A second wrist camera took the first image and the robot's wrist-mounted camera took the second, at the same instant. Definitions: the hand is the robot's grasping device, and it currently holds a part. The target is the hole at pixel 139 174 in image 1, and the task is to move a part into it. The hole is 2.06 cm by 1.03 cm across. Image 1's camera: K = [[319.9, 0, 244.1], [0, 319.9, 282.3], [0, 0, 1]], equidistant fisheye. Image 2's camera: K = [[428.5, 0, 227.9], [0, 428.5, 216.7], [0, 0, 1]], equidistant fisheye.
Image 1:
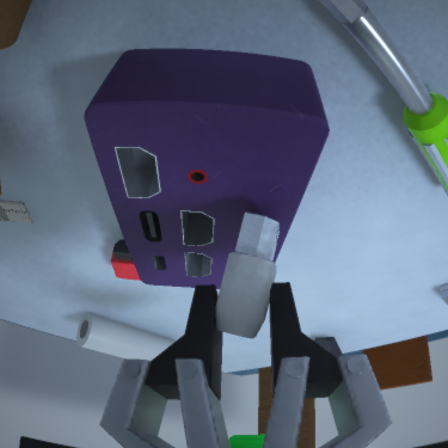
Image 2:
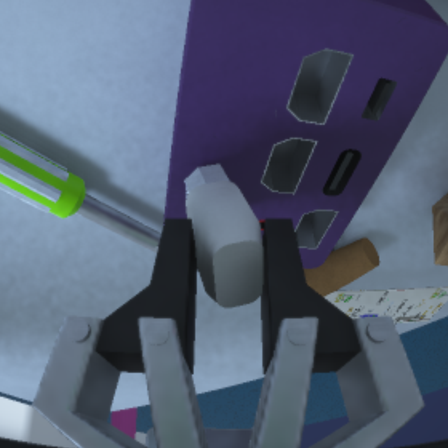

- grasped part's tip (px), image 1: [263, 225]
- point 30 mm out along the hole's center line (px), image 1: [116, 269]
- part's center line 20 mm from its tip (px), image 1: [248, 287]
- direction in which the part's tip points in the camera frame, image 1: [0.24, -0.97, 0.09]
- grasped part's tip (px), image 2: [204, 198]
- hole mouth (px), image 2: [311, 229]
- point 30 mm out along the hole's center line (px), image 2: [324, 311]
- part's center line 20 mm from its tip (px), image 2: [222, 238]
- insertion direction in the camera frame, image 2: [-0.02, -0.78, 0.62]
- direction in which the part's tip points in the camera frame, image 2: [-0.26, -0.52, 0.81]
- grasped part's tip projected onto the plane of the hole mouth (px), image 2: [204, 187]
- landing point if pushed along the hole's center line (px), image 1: [263, 214]
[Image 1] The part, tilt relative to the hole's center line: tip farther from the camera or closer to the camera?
closer
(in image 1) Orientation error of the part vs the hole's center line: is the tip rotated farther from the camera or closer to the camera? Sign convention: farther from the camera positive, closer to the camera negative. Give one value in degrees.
-21
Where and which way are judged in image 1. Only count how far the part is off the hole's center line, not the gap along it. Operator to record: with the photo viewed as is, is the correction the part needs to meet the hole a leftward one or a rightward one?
Leftward
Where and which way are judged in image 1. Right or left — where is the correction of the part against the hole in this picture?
Left
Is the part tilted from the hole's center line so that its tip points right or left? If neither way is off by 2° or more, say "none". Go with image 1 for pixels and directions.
right
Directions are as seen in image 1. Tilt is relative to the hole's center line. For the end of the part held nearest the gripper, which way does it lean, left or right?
left
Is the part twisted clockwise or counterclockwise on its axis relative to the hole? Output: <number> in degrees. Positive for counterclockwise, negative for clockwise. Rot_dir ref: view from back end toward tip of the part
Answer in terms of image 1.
+10
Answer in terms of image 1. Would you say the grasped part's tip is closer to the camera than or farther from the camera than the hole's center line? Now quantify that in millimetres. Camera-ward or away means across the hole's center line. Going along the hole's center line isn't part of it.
13.0 mm farther
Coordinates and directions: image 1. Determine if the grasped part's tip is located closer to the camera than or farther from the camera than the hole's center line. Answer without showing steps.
farther
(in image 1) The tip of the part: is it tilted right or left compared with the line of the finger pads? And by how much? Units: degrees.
15° right
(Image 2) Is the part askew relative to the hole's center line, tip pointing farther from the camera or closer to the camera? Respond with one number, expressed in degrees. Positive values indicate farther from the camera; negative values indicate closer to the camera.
+17
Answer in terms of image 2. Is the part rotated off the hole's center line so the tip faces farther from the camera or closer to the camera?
farther
